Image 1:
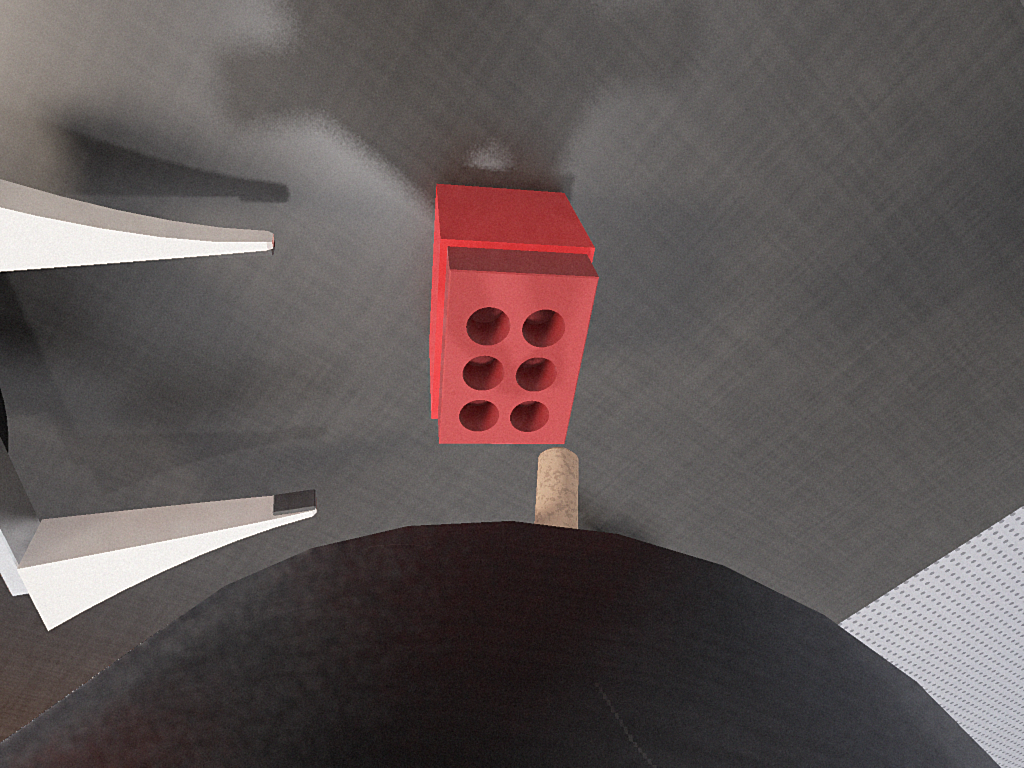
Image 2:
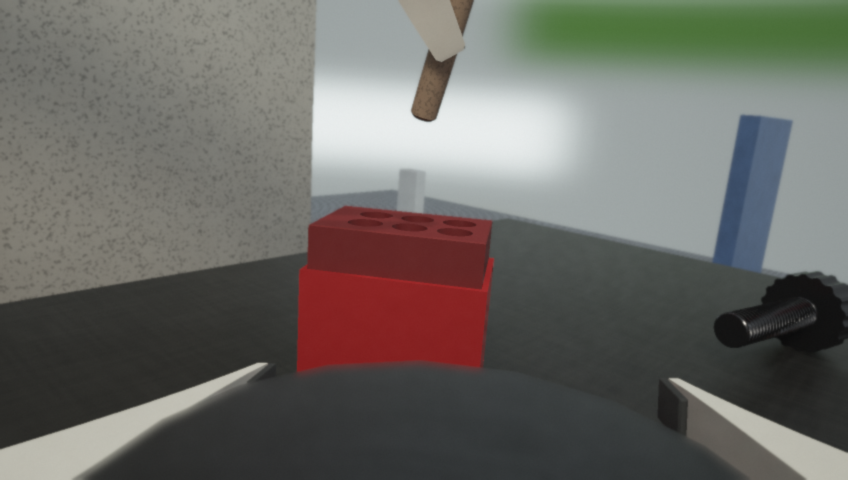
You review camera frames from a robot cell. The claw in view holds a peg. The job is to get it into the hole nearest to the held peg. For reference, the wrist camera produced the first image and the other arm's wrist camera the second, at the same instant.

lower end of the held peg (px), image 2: (422, 118)
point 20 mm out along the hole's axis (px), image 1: (547, 416)
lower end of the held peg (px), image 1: (558, 454)
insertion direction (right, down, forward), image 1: [-0.12, -0.58, 0.81]
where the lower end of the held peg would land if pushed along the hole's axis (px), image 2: (415, 218)

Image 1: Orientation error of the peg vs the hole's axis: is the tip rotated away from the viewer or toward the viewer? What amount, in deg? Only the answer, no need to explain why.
11° toward

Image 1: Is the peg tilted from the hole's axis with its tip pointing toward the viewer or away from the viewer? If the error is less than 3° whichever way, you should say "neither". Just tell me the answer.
toward
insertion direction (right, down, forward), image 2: [-0.07, 0.97, 0.22]
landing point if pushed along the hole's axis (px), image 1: (536, 372)
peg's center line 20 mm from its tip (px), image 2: (439, 63)
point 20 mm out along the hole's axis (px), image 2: (421, 165)
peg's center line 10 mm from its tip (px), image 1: (557, 489)
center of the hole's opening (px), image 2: (417, 219)

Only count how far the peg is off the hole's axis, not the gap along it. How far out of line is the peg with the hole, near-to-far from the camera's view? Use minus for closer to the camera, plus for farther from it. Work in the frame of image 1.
-0.8 mm
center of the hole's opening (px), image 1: (536, 374)
